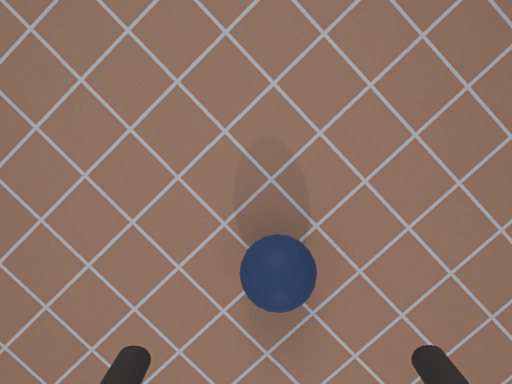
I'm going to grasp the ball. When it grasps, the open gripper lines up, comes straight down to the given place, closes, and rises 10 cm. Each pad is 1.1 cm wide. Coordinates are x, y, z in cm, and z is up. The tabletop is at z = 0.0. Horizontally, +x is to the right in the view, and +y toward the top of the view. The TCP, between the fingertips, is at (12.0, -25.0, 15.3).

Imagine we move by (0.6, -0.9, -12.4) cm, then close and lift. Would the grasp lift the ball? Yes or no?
Yes
